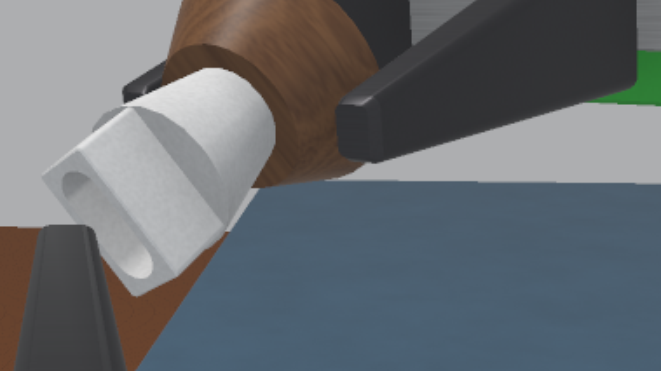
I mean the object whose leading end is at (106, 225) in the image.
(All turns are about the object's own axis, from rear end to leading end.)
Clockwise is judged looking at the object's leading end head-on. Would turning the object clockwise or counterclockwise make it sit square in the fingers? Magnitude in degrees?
Clockwise, 30.0 degrees
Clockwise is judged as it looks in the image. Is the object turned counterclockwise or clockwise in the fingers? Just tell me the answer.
Counterclockwise
